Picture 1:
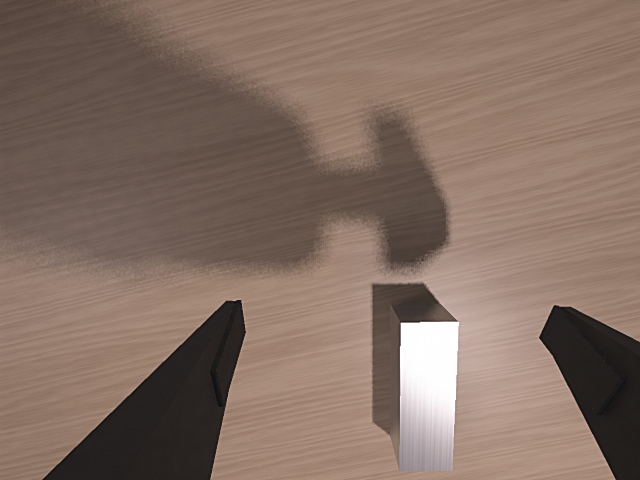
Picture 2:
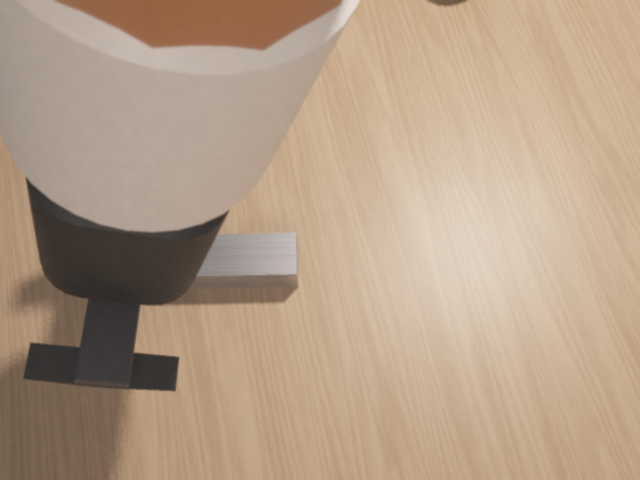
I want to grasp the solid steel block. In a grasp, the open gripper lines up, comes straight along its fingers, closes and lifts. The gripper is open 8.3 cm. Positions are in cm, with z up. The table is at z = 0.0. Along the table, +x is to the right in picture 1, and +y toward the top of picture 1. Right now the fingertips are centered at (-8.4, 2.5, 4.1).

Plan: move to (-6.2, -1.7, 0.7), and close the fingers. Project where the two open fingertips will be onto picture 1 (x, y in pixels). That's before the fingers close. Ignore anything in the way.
(323, 382) and (531, 386)

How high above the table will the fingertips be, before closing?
0.7 cm

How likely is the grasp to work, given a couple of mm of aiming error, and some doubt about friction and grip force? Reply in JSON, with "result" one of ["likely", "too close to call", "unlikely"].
{"result": "likely"}

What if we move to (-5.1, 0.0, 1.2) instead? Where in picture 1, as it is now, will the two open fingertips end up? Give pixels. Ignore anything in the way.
(352, 348) and (574, 352)

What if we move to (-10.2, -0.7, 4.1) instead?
(187, 418) and (471, 424)
